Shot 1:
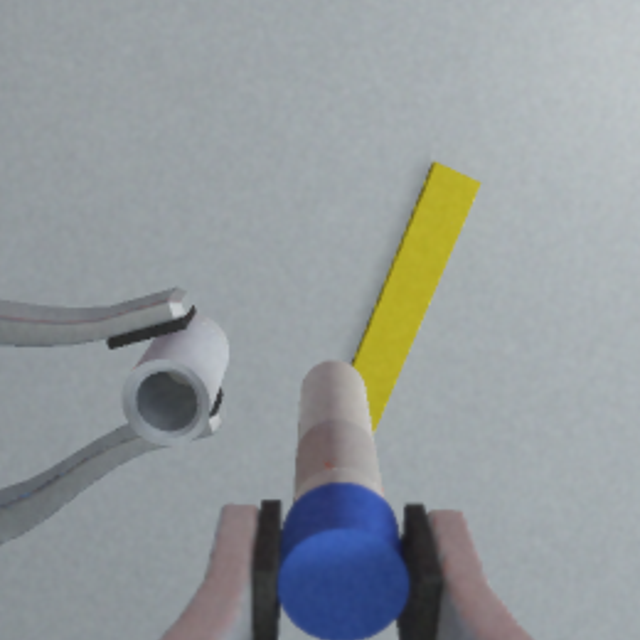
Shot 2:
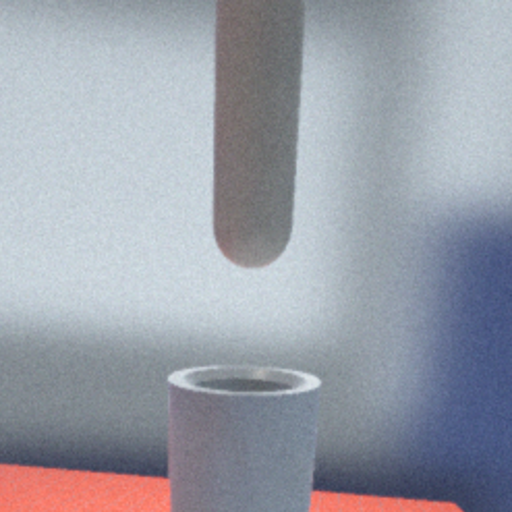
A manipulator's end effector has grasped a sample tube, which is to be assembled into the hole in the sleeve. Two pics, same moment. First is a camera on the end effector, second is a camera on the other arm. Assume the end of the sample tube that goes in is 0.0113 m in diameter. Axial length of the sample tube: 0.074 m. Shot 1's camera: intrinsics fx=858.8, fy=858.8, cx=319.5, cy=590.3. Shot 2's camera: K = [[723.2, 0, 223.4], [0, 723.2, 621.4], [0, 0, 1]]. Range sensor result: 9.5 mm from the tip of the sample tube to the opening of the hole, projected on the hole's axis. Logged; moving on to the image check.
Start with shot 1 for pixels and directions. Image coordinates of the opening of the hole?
(165, 403)
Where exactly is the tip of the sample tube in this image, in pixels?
(332, 384)
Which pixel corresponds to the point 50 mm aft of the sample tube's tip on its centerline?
(338, 496)
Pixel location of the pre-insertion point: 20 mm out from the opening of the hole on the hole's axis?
(148, 439)
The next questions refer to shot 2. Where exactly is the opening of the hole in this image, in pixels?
(244, 379)
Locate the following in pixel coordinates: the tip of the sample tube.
(251, 268)
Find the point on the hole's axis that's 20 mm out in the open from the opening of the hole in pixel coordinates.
(251, 168)
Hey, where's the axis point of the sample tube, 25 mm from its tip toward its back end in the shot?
(259, 51)
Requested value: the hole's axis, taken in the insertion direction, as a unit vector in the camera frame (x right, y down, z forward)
[-0.02, 0.87, 0.49]
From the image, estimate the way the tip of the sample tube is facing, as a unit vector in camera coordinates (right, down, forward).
[-0.02, 0.87, 0.49]
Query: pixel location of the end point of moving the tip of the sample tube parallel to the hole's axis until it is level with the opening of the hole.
(248, 338)
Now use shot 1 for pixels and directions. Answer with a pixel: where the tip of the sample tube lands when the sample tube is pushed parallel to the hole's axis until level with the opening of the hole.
(331, 370)
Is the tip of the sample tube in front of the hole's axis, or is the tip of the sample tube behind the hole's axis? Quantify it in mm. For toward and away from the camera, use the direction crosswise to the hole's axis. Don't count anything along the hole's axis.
in front, 14.8 mm
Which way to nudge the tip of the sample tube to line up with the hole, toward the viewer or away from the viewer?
away
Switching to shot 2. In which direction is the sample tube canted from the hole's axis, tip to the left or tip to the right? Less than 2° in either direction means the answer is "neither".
neither
